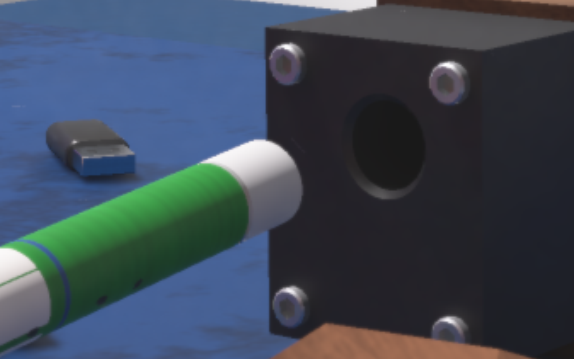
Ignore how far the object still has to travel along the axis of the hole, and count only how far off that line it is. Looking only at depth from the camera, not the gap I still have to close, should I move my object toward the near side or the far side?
Toward the near side.

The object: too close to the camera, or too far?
Too far

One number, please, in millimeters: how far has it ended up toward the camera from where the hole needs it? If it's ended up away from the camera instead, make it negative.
-5.0 mm

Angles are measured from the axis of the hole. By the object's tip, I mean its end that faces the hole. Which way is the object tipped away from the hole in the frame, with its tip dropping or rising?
rising

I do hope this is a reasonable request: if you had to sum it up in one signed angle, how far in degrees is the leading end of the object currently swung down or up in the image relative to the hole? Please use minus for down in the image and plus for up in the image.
+6.0°

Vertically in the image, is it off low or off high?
Low

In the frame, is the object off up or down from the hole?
down

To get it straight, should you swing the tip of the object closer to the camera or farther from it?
closer

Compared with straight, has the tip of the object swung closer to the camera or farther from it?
farther
